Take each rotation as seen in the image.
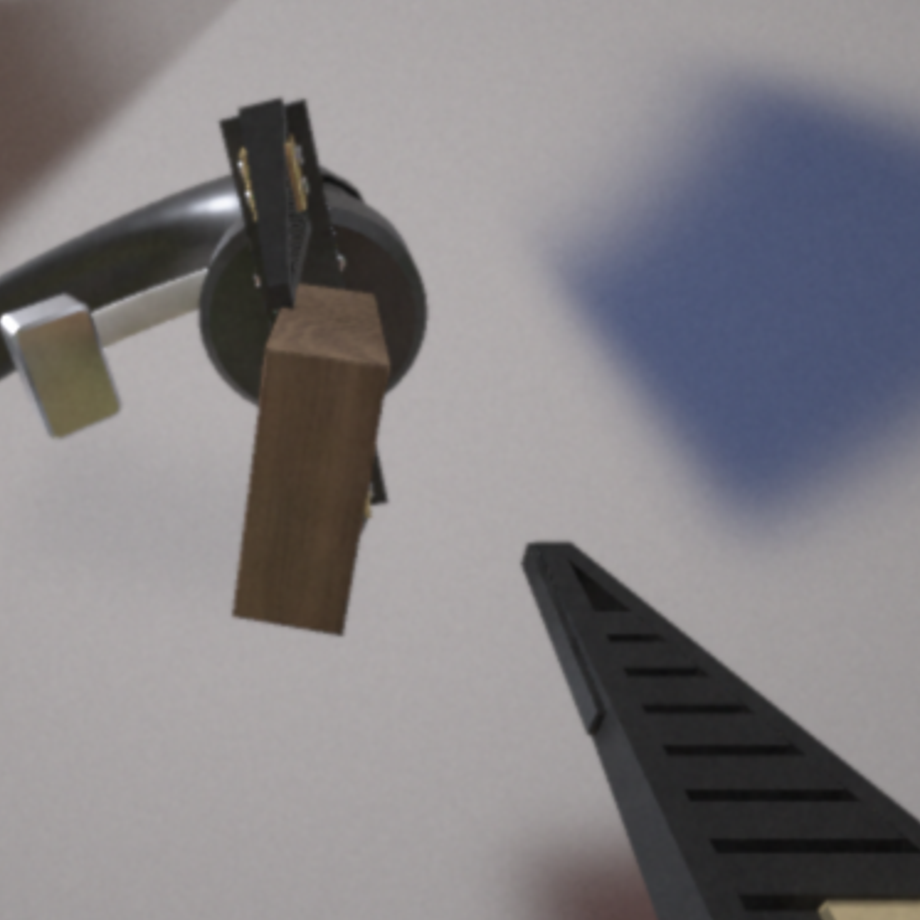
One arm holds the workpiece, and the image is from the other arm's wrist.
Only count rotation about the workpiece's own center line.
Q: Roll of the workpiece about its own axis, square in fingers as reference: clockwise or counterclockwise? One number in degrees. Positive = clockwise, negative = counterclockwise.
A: 20
